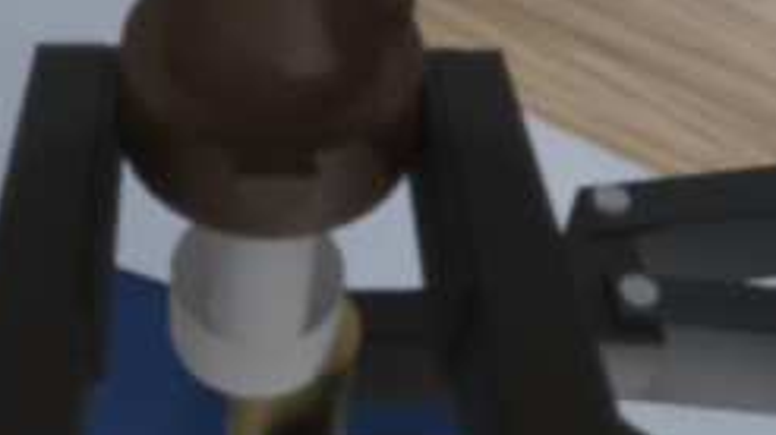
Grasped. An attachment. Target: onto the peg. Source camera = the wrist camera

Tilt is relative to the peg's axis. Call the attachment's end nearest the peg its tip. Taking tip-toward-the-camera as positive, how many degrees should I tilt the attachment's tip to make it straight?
2 degrees
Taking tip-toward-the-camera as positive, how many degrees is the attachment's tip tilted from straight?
-2 degrees
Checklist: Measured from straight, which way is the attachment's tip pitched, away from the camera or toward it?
The tip is pitched 2° away from the camera.
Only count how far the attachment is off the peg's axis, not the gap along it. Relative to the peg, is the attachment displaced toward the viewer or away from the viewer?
Toward the viewer
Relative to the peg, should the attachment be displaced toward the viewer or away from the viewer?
Away from the viewer
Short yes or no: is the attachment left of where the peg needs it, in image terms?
Yes
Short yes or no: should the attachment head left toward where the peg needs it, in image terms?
No
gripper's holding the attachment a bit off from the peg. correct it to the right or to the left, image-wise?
to the right
